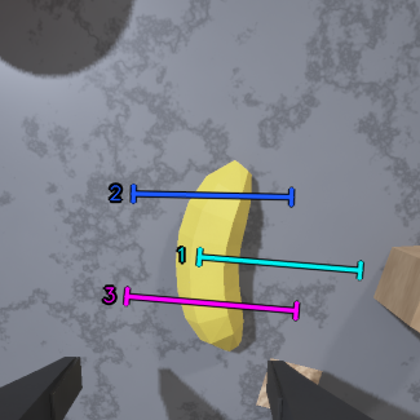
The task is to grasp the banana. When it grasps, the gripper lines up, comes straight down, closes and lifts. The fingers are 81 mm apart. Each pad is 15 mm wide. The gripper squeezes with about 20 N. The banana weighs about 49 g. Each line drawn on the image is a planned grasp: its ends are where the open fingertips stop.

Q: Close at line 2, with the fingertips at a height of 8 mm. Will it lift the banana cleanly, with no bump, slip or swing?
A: Yes
